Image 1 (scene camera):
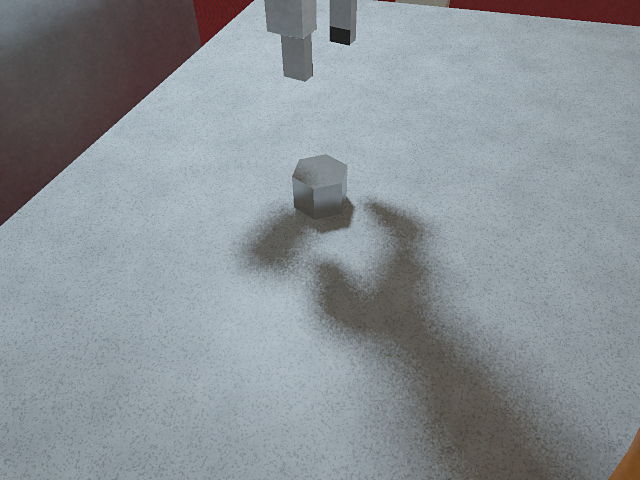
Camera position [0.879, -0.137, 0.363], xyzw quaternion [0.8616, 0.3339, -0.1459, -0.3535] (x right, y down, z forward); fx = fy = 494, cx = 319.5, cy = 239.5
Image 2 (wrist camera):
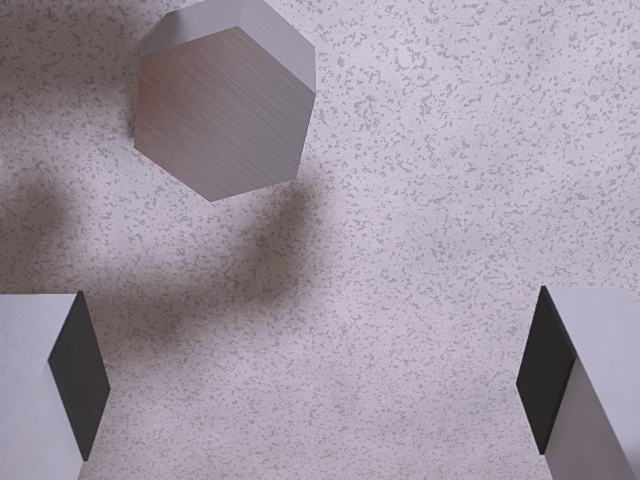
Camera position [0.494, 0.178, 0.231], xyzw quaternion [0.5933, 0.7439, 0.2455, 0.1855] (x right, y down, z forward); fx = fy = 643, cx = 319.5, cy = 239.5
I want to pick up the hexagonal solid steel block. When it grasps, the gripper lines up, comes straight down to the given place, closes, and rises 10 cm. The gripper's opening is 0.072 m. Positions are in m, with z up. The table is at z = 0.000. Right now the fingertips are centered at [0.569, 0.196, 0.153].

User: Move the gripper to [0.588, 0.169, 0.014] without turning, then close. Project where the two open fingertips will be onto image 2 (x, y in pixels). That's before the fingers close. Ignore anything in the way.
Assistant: [124, 87] and [327, 86]

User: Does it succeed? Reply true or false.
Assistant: true
